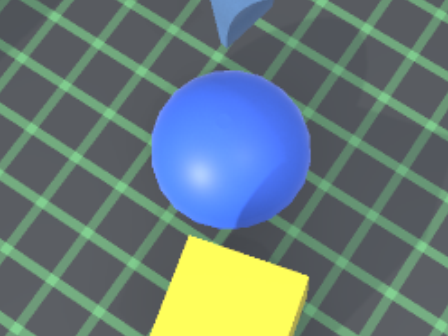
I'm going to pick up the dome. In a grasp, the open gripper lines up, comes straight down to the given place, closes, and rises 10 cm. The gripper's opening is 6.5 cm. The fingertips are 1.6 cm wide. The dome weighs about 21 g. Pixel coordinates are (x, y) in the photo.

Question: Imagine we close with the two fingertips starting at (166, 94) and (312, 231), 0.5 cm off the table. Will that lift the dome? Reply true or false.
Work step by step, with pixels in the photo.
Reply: Way in: clear.
The fingers overlap it by 2.1 cm from their tips.
Width at the pads: 4.9 cm
Once gripped, the pads press on it about 15° from head-on.
Weight: about 21 g
Center of mass: (228, 141), 0.2 cm horizontally from the middle of where it's gripped
The pads can hold that.
Answer: true
